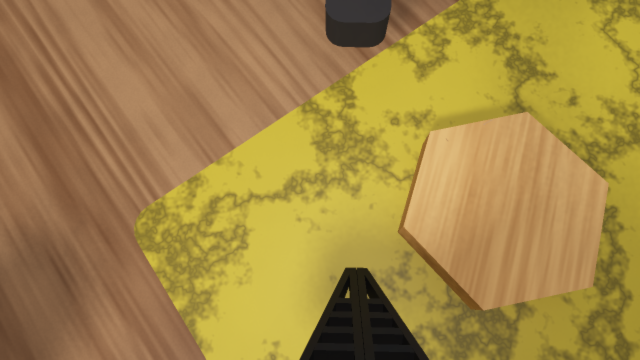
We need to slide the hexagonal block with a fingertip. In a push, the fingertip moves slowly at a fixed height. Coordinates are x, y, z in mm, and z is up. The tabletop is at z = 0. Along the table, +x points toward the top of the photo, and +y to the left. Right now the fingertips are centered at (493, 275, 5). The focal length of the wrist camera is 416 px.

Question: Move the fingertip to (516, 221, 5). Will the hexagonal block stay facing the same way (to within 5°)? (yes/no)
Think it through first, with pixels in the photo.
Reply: The push goes from (356, 273) to (487, 215).
In the photo, it goes mostly right.
The center of mass is at (499, 208).
The push's line passes through the center of mass.
Pushing right, through the center of mass, slides it with almost no turn.
Answer: yes
